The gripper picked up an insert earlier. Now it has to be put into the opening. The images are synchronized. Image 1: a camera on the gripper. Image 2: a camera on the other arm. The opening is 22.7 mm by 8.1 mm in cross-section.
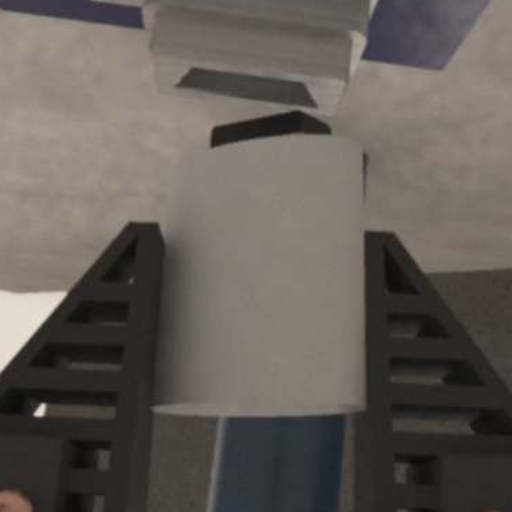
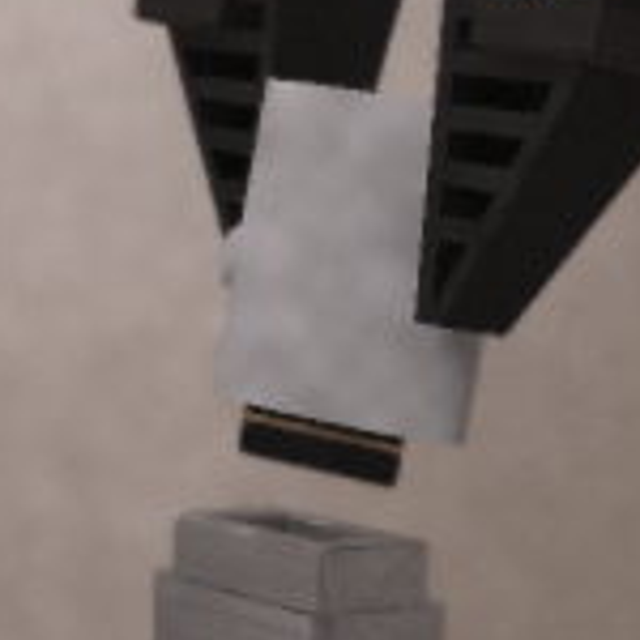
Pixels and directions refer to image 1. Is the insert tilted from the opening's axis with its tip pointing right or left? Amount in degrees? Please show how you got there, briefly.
Tip at (263, 126)
30 mm back along its center line: (255, 325)
If it were straight, that would be at (237, 328)
The difference has a component of 17.2 px right
At about 7.38 px/mm, that's 17.2 / 7.38 = 2.3 mm
Its back end leans asin(2.3 / 30) = 4° that way, so its tip points left
So: left, 4 deg
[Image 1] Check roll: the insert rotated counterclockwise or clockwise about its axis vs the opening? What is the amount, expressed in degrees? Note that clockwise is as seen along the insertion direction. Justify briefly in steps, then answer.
Across its tip, its midline runs from (211, 136) to (318, 115)
Matched to the opening, that would run from (204, 122) to (322, 130)
So it's rolled about 29° counterclockwise
So: counterclockwise, 29 deg
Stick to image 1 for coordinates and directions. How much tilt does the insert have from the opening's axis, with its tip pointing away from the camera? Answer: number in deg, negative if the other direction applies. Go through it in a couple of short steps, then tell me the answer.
If it were straight, the insert would be seen about 69° from end-on
It's seen about 61° from end-on
Its back end leans 69 - 61 = 8° towards the camera, so its tip points away from the camera
So: 8
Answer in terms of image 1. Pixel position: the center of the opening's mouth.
(246, 87)
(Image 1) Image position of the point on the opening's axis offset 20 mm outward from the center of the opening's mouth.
(229, 213)
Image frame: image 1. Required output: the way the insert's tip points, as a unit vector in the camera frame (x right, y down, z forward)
[0.04, -0.92, 0.38]
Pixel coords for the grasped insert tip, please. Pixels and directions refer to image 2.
(325, 470)
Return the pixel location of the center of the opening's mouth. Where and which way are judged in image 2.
(297, 525)
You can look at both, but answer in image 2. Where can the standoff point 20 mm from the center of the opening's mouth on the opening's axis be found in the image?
(303, 343)
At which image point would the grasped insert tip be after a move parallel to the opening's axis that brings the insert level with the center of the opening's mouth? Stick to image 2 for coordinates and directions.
(323, 529)
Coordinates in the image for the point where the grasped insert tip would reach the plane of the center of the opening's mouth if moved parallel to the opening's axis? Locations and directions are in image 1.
(268, 87)
